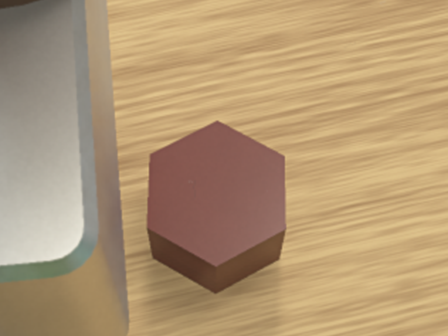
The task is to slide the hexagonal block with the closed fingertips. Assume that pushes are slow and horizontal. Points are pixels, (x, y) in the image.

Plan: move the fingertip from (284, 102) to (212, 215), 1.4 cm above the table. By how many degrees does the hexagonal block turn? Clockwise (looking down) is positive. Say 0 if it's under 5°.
0
